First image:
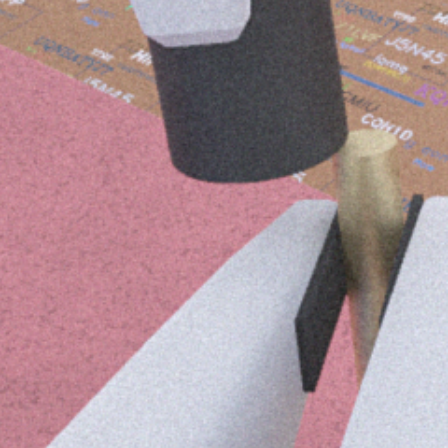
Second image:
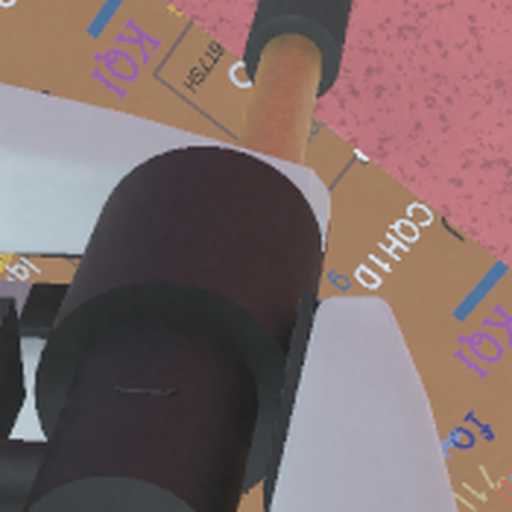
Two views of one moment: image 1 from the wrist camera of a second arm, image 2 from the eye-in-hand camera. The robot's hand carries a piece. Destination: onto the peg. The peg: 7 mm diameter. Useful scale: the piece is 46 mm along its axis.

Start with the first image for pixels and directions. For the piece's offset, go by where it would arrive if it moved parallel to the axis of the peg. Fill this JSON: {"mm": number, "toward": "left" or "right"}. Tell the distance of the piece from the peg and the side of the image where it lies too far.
{"mm": 11, "toward": "left"}

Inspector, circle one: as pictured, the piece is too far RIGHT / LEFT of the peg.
Left

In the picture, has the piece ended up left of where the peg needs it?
Yes

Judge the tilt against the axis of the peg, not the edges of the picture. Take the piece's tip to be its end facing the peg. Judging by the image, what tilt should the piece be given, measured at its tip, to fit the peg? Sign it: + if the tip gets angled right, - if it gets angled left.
-2°

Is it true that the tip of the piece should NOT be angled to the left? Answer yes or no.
no

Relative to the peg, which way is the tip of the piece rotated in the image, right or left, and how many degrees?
Right, 2 degrees
